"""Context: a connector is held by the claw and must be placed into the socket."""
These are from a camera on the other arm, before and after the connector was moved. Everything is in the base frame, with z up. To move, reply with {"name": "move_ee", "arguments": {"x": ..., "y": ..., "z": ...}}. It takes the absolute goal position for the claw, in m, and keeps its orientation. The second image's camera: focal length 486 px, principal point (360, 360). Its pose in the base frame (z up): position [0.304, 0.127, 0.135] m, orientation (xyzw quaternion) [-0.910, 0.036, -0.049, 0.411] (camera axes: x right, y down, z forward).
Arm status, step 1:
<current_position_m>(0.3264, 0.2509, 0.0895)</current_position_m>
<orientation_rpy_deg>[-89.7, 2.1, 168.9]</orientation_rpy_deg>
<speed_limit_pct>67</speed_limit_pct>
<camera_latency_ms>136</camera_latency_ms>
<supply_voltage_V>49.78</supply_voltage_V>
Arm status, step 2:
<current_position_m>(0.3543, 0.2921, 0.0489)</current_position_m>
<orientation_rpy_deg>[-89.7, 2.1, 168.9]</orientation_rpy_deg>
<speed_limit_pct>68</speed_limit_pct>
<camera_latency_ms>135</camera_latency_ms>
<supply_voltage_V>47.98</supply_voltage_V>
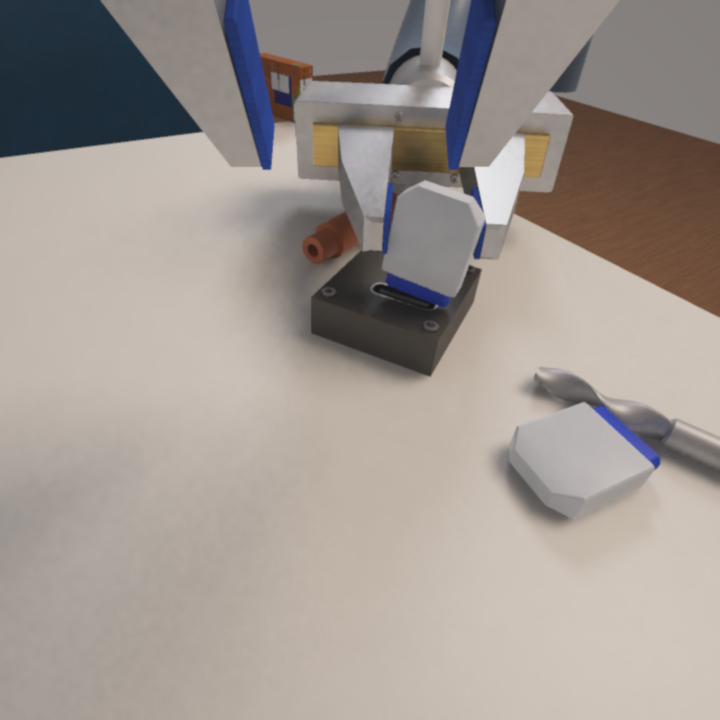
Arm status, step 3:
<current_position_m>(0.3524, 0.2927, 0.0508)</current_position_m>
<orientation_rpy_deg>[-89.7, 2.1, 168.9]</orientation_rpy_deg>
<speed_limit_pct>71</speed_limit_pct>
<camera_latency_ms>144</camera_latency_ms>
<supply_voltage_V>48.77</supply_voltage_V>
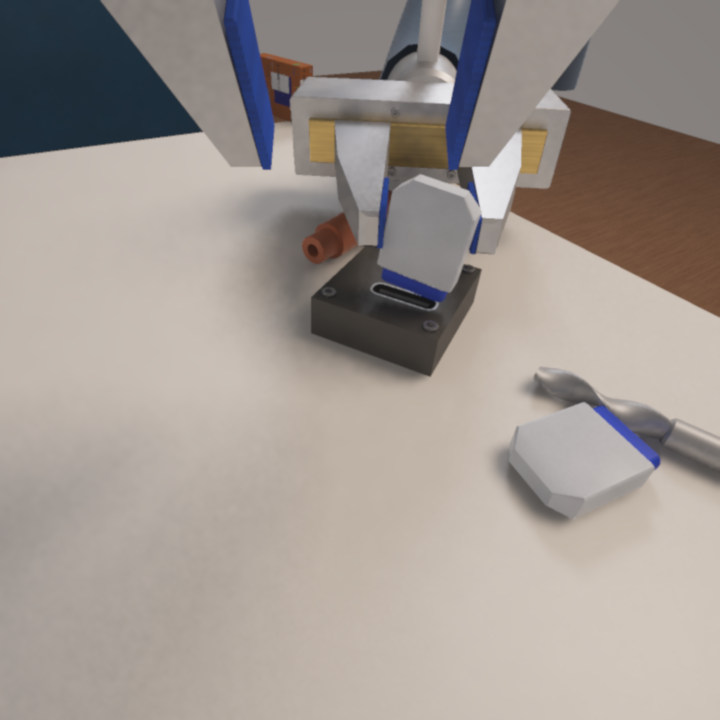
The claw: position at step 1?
(0.3264, 0.2509, 0.0895)
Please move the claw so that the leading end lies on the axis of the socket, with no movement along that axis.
{"name": "move_ee", "arguments": {"x": 0.3497, "y": 0.2951, "z": 0.0508}}
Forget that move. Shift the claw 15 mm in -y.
{"name": "move_ee", "arguments": {"x": 0.3524, "y": 0.2777, "z": 0.0508}}
